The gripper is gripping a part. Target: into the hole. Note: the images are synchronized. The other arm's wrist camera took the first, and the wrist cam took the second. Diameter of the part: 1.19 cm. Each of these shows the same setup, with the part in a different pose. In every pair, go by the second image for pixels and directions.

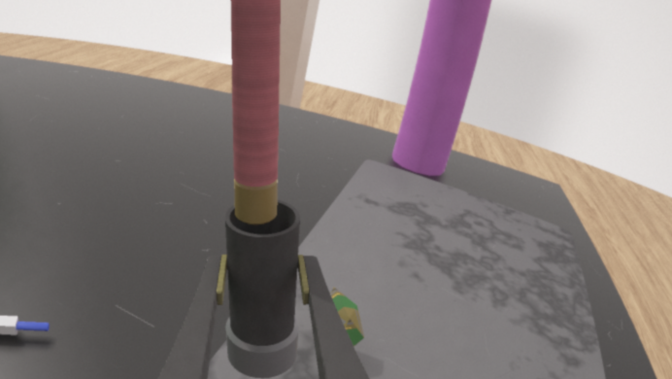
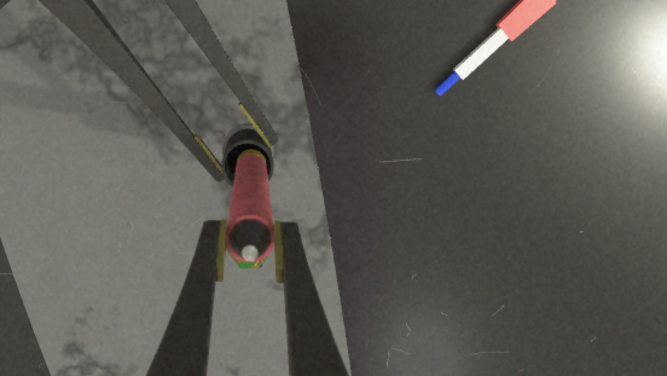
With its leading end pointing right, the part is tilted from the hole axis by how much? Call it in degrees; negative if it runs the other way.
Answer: 0

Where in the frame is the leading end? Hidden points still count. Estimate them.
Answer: [251, 163]

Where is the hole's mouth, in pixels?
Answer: [247, 166]

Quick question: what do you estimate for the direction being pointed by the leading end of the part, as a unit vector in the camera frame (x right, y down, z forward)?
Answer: [0.04, -0.23, 0.97]

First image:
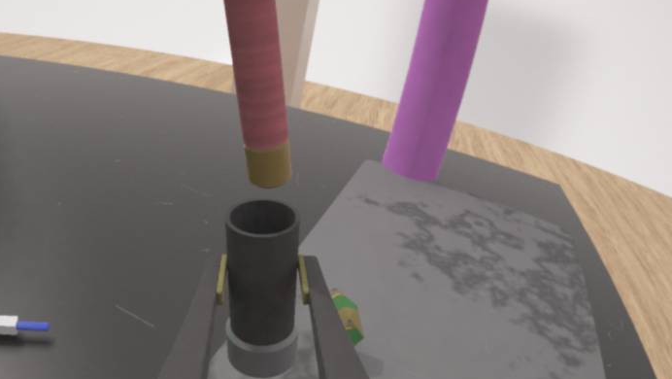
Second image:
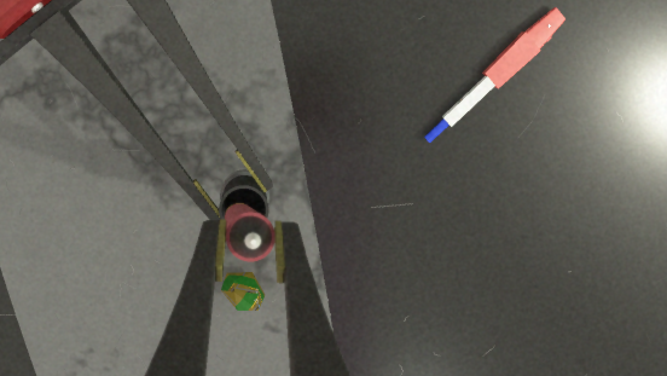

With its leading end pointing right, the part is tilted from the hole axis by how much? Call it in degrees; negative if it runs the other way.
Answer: -2

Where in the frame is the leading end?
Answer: [239, 217]

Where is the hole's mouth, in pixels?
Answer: [243, 210]

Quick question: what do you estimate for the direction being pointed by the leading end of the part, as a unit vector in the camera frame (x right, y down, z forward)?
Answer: [-0.01, -0.02, 1.00]

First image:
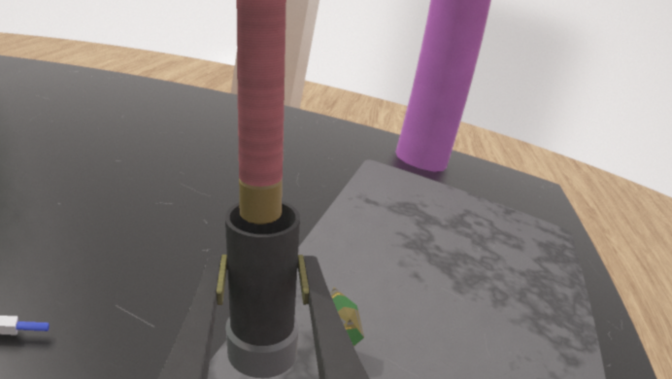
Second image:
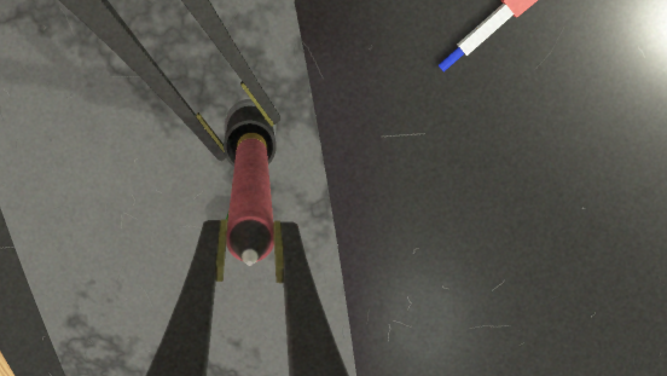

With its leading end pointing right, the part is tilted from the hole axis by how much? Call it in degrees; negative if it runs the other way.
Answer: 0

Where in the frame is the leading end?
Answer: [251, 146]

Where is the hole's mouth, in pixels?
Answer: [249, 146]

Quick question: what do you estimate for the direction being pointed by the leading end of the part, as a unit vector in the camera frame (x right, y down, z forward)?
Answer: [0.04, -0.29, 0.96]

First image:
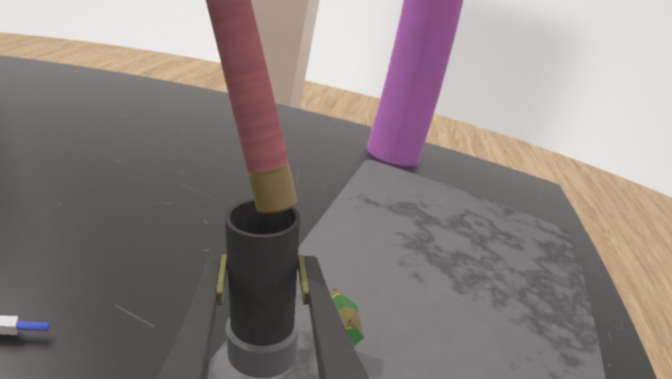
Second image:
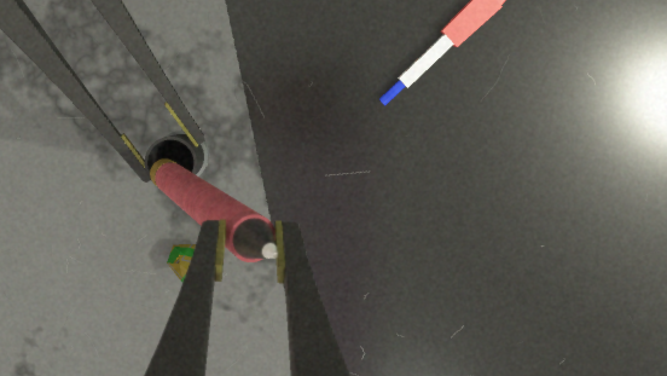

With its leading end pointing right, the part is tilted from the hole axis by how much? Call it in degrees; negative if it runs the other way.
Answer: -19

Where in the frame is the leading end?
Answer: [164, 173]

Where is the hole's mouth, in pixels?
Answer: [170, 163]

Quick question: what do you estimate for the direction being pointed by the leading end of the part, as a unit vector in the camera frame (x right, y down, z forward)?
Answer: [-0.29, -0.19, 0.94]

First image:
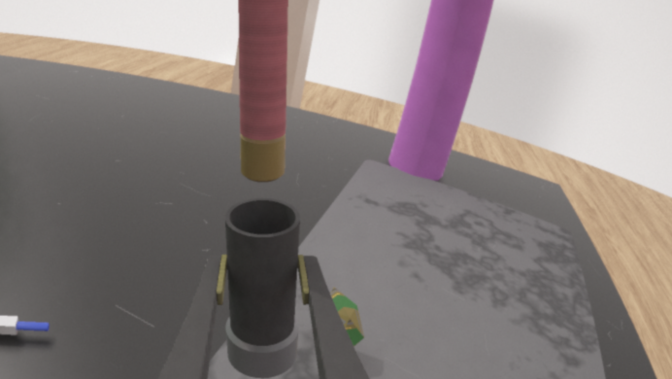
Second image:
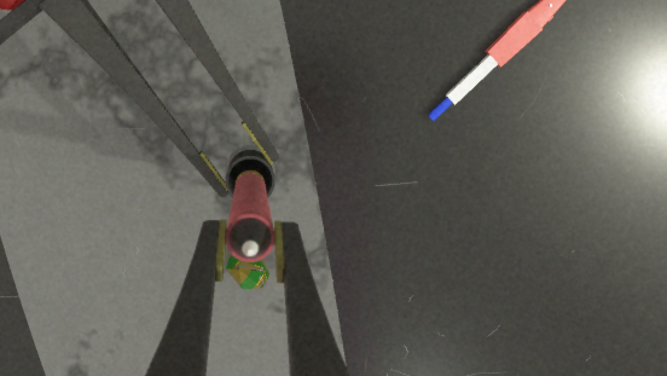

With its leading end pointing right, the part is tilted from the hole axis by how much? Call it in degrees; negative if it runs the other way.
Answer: 0

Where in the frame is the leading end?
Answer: [250, 184]

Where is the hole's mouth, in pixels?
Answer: [250, 180]

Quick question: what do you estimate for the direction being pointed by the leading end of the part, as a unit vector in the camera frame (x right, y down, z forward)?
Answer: [0.04, -0.15, 0.99]
